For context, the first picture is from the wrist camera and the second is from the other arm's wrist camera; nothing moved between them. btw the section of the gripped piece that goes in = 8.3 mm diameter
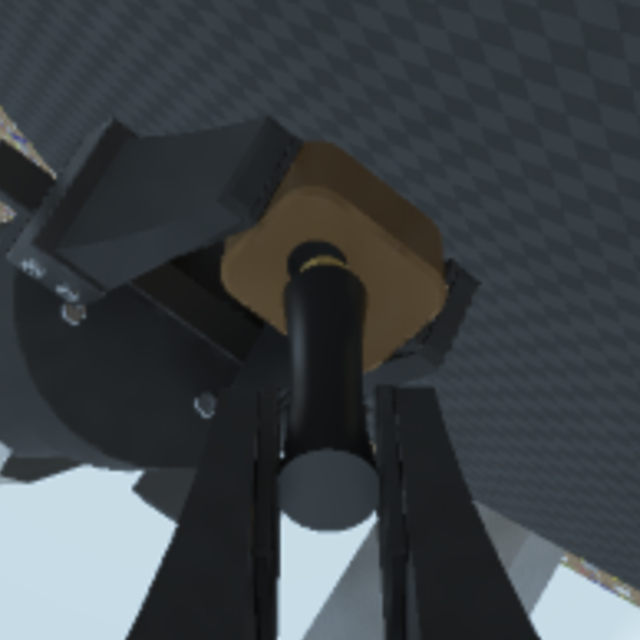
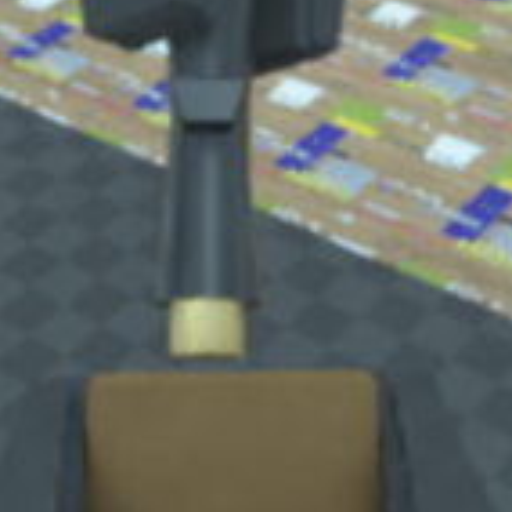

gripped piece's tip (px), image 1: (324, 279)
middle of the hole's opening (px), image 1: (316, 266)
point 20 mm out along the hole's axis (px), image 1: (310, 344)
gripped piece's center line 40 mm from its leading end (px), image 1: (327, 452)
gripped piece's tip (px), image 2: (206, 356)
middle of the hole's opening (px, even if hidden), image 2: (193, 376)
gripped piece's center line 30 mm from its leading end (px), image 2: (209, 102)
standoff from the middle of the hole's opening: 2.2 mm
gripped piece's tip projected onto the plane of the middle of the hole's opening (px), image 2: (206, 376)
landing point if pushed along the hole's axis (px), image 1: (325, 271)

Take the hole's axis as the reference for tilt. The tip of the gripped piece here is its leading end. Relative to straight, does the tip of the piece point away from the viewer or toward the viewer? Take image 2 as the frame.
toward

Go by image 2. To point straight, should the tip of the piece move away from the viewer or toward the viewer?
away

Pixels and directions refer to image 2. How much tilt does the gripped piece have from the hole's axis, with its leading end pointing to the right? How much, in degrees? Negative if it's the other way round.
-1.5

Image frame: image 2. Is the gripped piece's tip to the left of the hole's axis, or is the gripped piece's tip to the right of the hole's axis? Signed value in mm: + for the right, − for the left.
+1.5

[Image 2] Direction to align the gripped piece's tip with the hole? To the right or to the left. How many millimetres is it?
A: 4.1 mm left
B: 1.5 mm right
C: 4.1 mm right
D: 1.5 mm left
D

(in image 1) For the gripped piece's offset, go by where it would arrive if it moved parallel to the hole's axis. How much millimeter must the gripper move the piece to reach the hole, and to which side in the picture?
1.3 mm to the left

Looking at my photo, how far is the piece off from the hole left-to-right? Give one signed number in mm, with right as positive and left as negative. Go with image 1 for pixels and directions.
+1.3 mm
